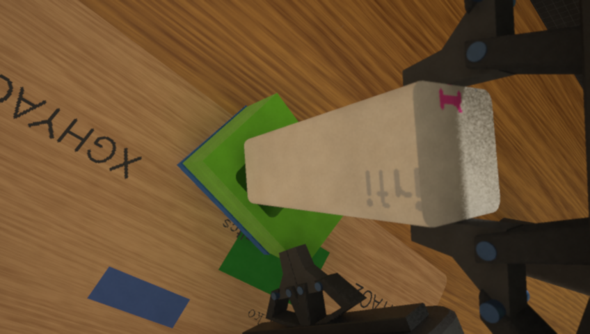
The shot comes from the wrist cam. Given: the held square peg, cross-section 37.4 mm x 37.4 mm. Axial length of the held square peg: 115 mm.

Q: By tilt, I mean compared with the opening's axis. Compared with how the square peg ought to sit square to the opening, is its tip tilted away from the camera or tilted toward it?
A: Away from the camera

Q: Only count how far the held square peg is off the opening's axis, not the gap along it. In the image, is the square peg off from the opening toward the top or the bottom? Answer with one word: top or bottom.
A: top

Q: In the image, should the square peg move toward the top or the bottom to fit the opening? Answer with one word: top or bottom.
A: bottom

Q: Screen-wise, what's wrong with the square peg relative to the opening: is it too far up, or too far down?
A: It's too far up on the screen.

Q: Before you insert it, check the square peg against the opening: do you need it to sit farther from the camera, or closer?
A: Farther

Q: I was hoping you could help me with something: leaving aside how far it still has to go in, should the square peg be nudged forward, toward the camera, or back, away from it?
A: back

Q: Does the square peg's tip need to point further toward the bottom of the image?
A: No
